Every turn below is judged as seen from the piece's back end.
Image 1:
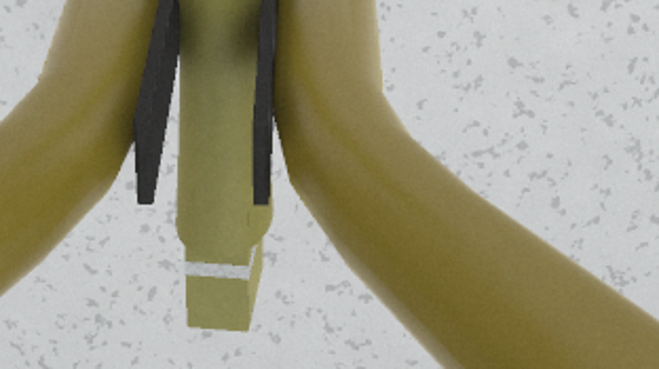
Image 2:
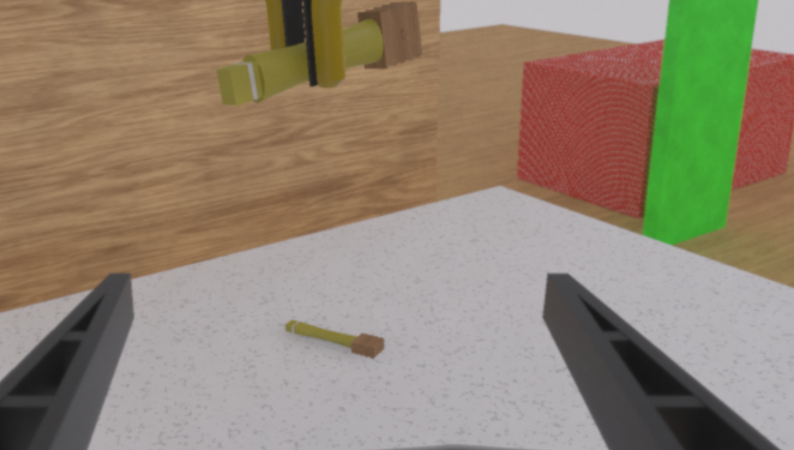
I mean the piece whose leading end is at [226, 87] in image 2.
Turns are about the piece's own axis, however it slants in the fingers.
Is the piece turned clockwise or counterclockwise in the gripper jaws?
Clockwise
